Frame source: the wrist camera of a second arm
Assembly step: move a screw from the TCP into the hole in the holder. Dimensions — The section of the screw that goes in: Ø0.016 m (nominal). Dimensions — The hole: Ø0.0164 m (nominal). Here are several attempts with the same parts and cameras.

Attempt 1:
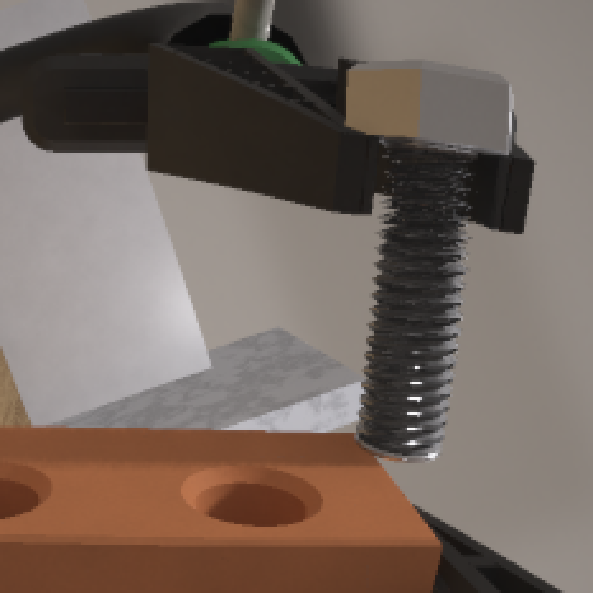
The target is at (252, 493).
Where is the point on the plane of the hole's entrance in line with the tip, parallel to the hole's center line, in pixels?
(397, 449)
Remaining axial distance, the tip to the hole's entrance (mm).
0 mm

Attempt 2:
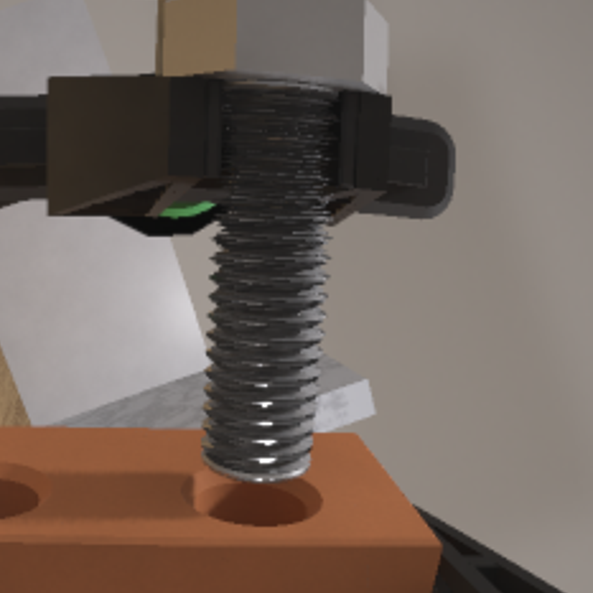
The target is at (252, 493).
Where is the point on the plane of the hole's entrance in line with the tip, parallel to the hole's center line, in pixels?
(252, 493)
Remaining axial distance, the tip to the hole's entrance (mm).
5 mm

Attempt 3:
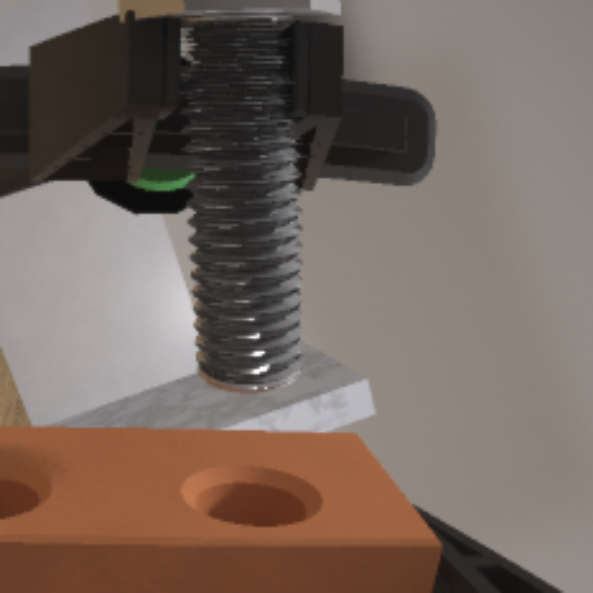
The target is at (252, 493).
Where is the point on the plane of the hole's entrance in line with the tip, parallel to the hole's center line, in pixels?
(241, 465)
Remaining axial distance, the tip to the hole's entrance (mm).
15 mm

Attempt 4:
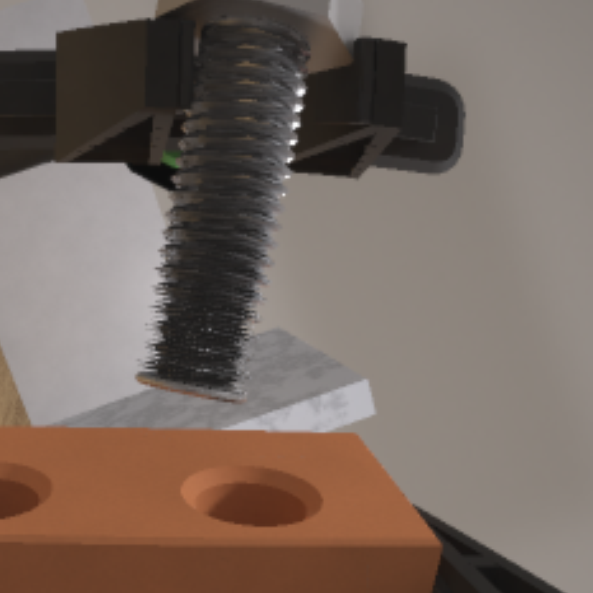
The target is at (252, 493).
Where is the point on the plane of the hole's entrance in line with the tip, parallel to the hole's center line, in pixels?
(184, 491)
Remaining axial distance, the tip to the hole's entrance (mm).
15 mm

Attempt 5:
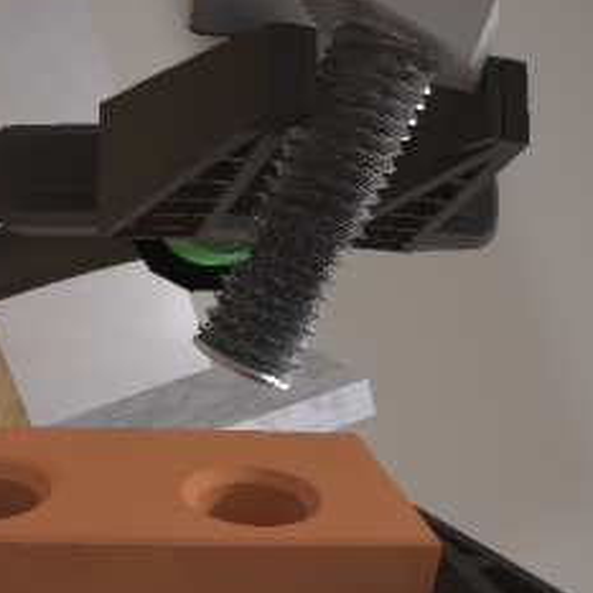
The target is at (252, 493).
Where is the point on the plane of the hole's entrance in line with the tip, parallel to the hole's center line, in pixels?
(231, 476)
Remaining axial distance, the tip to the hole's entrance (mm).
17 mm

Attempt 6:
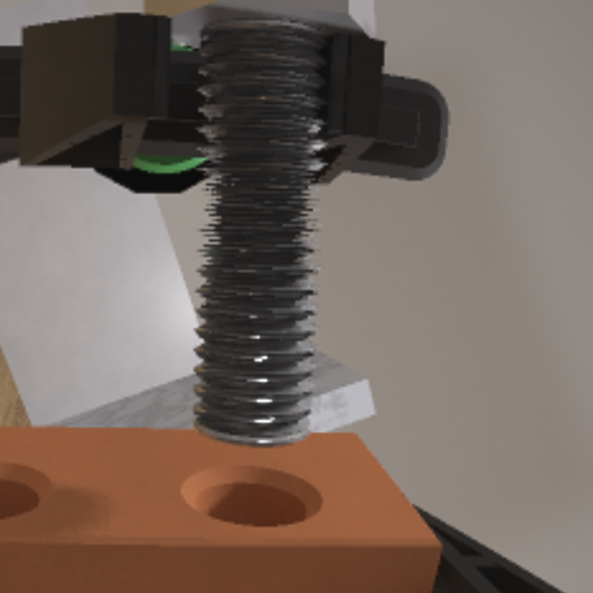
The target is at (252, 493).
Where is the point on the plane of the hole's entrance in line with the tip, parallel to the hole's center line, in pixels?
(244, 508)
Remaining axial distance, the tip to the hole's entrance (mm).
11 mm

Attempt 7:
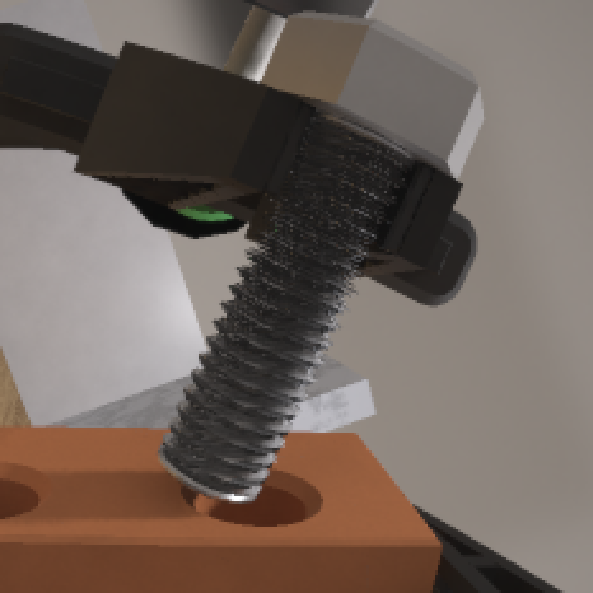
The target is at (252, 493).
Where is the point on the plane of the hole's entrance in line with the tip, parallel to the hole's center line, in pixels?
(204, 492)
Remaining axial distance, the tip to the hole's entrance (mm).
3 mm

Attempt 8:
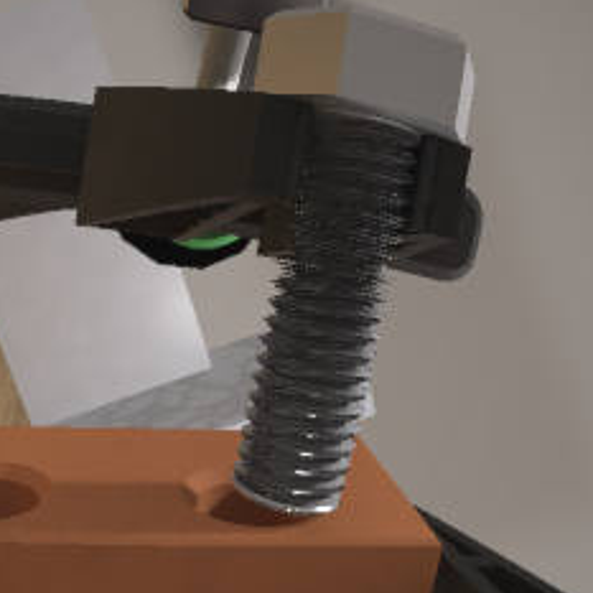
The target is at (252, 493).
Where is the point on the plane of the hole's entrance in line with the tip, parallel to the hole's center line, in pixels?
(282, 505)
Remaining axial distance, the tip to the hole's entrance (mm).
2 mm
